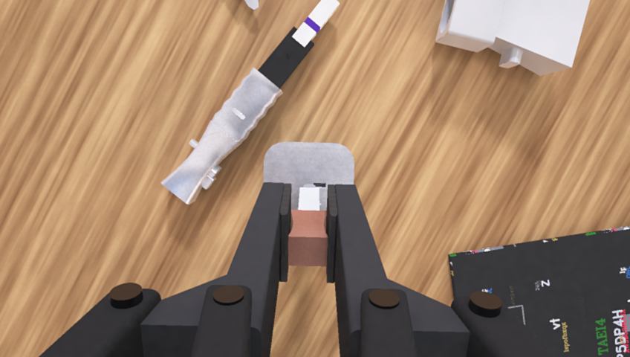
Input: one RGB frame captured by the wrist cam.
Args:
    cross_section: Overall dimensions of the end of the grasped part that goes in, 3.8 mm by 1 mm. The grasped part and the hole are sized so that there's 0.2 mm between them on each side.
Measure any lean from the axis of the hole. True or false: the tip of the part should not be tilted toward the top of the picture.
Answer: True
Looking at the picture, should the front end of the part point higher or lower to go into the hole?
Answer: lower
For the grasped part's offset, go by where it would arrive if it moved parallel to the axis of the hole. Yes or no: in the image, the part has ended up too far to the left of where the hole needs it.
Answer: Yes
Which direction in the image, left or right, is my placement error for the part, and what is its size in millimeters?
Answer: Left, 3.4 mm
